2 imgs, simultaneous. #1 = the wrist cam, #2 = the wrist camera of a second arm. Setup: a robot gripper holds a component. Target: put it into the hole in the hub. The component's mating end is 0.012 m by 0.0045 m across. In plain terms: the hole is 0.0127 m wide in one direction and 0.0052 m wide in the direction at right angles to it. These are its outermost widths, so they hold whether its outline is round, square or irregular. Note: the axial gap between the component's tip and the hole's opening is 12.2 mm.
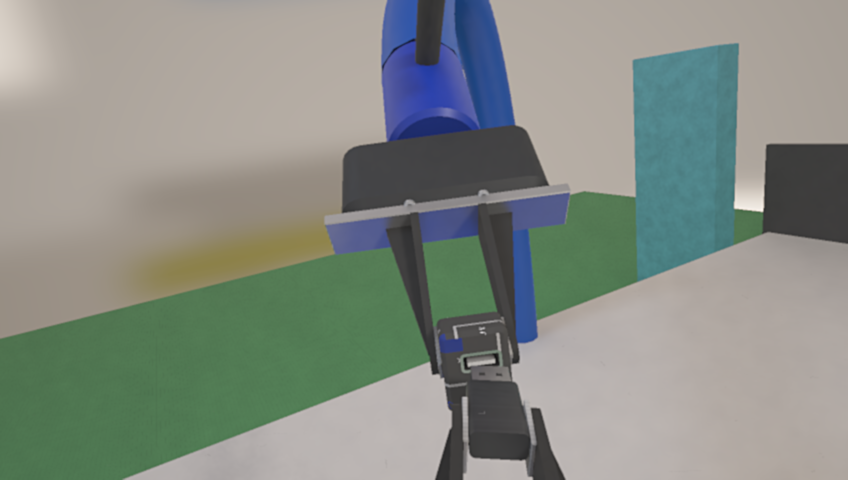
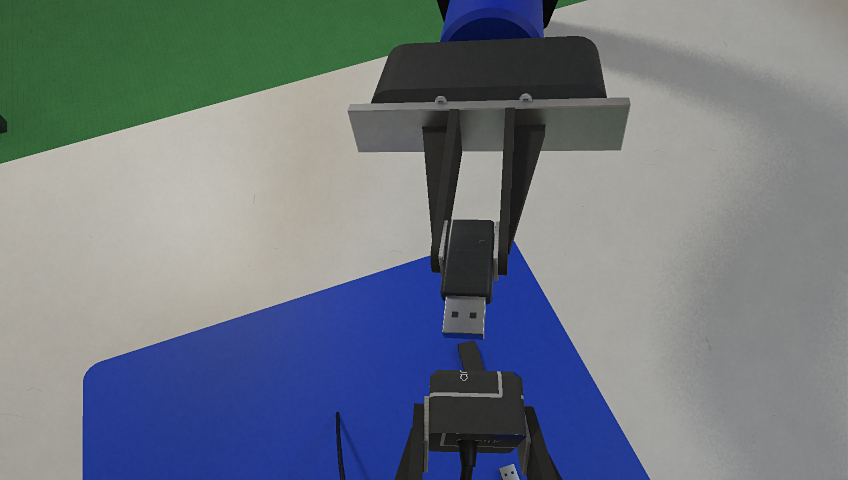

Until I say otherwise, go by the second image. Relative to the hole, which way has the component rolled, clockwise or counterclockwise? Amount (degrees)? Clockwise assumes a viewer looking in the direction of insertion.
clockwise, 8°

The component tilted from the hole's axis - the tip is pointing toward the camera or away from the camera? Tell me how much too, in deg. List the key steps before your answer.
Tip at x=463, y=336
30 mm back along its center line: x=470, y=247
If it were straight, that would be at x=461, y=246
The difference has a component of 0.5 px away from the camera
At about 1.56 px/mm, that's 0.5 / 1.56 = 0.3 mm
Its back end leans asin(0.3 / 30) = 1° that way, so its tip points toward the camera
So: toward, 1°

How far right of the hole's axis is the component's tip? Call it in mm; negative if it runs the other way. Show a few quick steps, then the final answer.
Tip at x=463, y=336, hole at x=466, y=380
Gap along the axis ≈ 12.2 mm
Pushed straight in, it lands at x=463, y=378
Its miss has a component of 2.9 px left
Scale that way ≈ 3.6 px/mm
Offset = 2.9 / 3.6 = 0.8 mm
So: -0.8

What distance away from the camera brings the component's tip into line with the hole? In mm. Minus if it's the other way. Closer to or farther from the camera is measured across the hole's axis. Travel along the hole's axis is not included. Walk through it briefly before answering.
The second image: tip at x=463, y=336, hole at x=466, y=380
The first image: tip at x=489, y=372, hole at x=481, y=361
Let g be the gap along the axis, d the offset away from the second image's camera, and s the offset to the right in the second image
s ≈ -0.8 mm
In the second image it looks 12.3 mm out along the axis: 0.96 g - 0.26 d = 12.3
In the first image it looks 3.8 mm out along the axis: 0.46 g + 0.86 d - 0.22 s = 3.8
Solving: g = 12.2 mm, d = -2.3 mm
So: +2.3
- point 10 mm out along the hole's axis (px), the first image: x=485, y=375
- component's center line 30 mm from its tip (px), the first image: x=496, y=426
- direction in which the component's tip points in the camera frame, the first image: [0.06, -0.22, 0.97]
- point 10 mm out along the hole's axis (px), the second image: x=466, y=346
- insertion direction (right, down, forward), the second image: [-0.02, 0.85, -0.52]
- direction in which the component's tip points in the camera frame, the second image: [-0.11, 0.85, -0.52]
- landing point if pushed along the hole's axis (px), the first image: x=483, y=355

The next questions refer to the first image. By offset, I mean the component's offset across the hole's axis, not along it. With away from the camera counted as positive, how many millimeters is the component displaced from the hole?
-1.9 mm

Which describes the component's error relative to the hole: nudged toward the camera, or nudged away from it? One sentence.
It's nudged toward the camera.

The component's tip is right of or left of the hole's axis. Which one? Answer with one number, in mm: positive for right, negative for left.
+1.3

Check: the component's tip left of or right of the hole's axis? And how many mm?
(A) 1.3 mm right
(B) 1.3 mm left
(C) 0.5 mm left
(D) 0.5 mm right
A
